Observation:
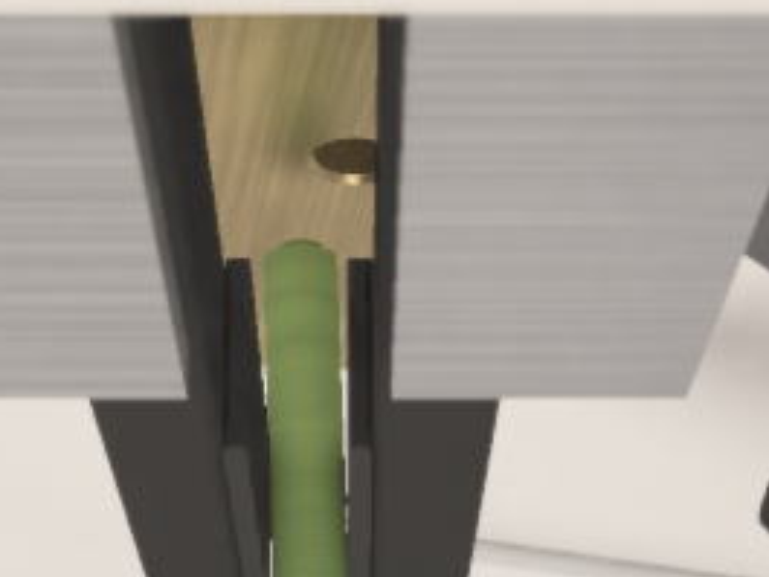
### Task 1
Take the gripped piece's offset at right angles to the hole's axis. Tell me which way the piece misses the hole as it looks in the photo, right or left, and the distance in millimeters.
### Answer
Left, 5.2 millimeters

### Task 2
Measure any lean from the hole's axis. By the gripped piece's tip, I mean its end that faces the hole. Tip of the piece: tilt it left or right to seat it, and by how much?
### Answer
Right by 2°

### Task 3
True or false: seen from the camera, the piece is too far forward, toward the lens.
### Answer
False

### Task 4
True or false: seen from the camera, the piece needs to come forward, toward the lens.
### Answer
True
